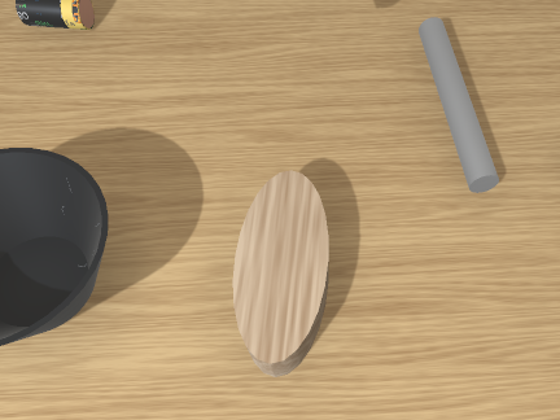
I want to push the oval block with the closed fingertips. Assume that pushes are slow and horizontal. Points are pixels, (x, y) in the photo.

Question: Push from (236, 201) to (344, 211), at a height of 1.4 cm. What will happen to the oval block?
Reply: It slides, and turns clockwise by about 40° (seen from above).
